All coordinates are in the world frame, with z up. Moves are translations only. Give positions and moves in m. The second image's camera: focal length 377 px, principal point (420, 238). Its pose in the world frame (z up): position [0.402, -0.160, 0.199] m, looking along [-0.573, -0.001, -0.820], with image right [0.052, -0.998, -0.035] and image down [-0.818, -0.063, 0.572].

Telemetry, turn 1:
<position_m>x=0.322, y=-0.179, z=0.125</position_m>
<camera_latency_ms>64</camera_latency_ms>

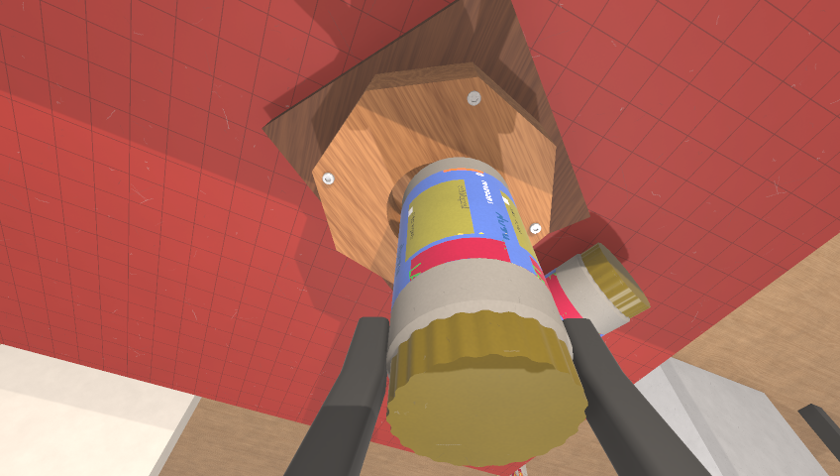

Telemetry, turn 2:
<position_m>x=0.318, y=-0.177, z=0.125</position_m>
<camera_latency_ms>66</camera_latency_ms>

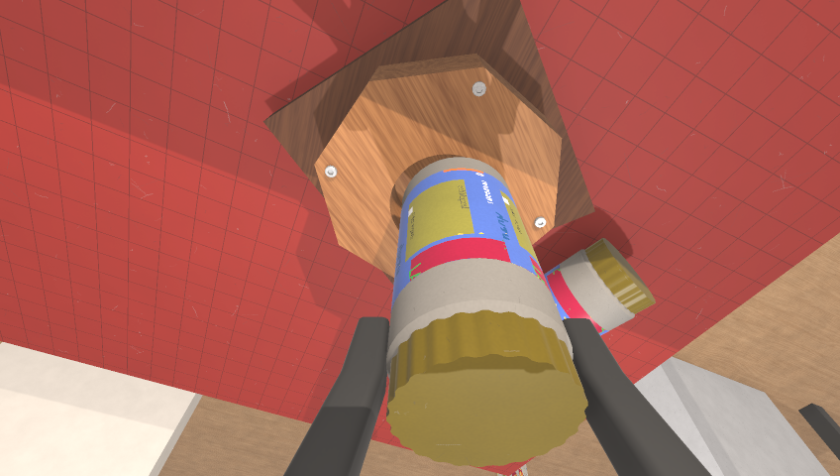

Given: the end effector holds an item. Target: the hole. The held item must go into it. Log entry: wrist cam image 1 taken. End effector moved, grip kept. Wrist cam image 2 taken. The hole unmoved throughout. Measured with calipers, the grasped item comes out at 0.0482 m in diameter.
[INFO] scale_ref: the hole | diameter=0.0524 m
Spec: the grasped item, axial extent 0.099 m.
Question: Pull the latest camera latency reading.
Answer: 66 ms
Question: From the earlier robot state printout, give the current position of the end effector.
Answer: x=0.318, y=-0.177, z=0.125
